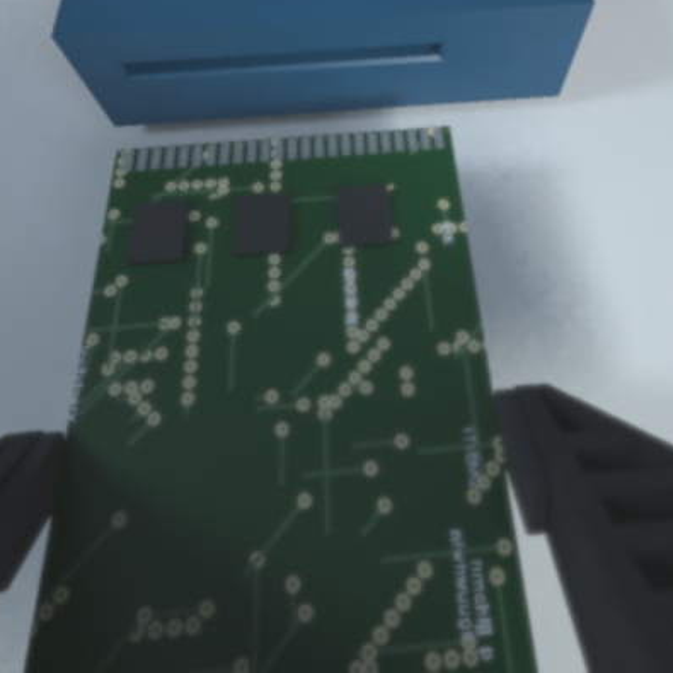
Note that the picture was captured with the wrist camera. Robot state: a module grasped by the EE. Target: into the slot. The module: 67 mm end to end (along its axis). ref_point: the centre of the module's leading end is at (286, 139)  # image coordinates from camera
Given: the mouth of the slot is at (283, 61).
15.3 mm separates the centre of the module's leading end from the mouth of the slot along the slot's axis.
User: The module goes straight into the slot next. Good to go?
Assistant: Yes. It's lined up and straight, so push it straight in.
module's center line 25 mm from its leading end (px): (285, 299)
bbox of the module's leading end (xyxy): [120, 125, 446, 154]
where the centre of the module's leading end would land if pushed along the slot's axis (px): (286, 61)
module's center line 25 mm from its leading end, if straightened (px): (285, 300)
